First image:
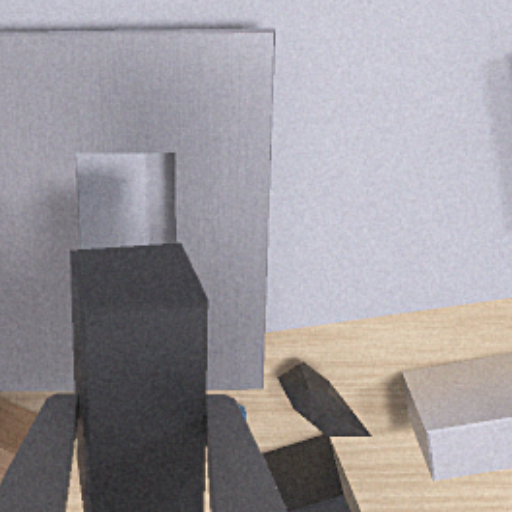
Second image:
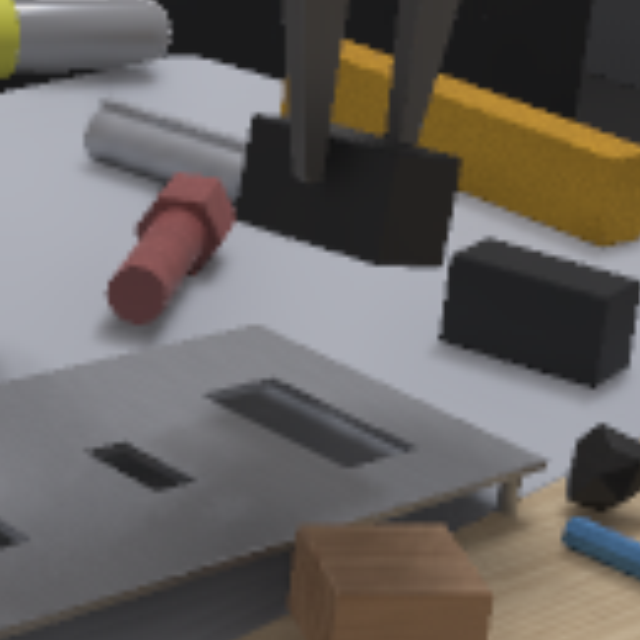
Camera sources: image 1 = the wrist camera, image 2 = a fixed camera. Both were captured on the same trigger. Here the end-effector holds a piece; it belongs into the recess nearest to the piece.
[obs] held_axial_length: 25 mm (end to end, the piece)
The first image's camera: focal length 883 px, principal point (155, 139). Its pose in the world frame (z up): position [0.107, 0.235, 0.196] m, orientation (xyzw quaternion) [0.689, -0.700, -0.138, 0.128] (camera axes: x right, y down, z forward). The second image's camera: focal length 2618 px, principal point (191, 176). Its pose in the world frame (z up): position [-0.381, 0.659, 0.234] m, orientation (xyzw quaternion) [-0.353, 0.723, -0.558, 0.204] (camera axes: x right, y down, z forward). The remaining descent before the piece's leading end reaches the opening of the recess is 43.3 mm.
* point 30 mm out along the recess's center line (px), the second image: (322, 299)
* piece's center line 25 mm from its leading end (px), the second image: (355, 136)
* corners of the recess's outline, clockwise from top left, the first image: (74, 154), (175, 152), (177, 328), (84, 329)
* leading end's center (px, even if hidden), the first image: (126, 351)

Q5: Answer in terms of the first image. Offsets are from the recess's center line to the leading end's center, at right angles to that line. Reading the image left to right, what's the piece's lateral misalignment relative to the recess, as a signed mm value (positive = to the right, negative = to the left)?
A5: +1.5 mm
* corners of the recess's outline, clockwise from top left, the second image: (200, 395), (272, 377), (419, 448), (346, 469)

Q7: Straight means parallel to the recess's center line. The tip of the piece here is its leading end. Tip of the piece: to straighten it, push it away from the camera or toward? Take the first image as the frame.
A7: Toward

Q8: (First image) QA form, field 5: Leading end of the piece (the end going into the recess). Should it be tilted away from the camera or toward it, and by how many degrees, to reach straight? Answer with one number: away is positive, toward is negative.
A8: -6°
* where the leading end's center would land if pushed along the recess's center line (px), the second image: (314, 421)
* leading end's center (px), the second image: (336, 244)
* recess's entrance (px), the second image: (308, 421)
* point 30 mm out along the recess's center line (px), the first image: (122, 312)

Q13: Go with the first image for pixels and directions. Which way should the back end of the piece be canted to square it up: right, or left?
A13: It should be canted left.

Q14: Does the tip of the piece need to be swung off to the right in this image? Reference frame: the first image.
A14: Yes.
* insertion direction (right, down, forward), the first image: [0.01, -0.37, 0.93]
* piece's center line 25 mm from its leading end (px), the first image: (145, 425)
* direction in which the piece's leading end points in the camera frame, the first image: [-0.16, -0.29, 0.94]
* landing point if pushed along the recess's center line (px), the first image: (134, 246)
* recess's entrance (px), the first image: (128, 244)

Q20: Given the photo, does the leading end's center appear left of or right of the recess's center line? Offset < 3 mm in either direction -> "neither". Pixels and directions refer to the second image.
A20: neither
